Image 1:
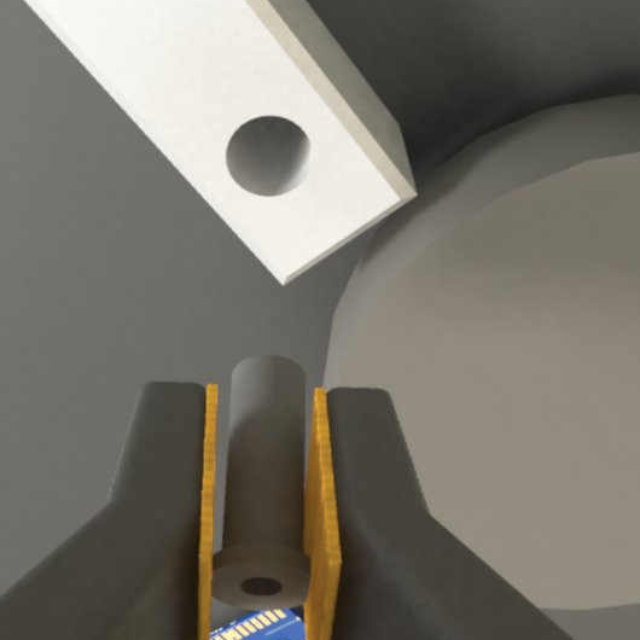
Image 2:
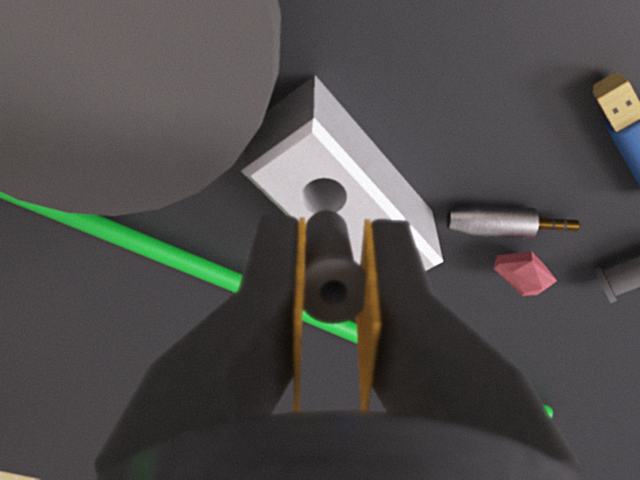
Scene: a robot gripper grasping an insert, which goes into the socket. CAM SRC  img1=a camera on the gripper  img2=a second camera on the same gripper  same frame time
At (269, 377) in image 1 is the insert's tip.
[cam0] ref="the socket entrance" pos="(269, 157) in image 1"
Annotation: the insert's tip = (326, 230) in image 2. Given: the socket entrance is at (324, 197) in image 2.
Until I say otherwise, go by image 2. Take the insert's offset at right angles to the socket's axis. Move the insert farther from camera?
Yes
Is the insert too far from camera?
No
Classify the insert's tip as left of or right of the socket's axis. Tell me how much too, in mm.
0.4 mm right
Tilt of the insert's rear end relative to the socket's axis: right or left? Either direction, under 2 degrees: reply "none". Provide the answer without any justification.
right
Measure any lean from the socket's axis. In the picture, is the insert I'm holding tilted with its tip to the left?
Yes
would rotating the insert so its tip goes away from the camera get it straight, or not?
no
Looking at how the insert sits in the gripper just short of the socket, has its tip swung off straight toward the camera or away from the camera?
Its tip has swung 17° away from the camera.
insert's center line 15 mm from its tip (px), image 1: (265, 484)
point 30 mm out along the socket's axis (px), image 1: (273, 273)
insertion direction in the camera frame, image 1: [0.00, -0.63, 0.78]
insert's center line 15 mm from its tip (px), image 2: (329, 261)
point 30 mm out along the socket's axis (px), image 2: (324, 276)
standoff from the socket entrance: 31.2 mm
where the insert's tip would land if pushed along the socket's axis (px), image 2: (325, 150)
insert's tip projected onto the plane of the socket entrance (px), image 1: (265, 246)
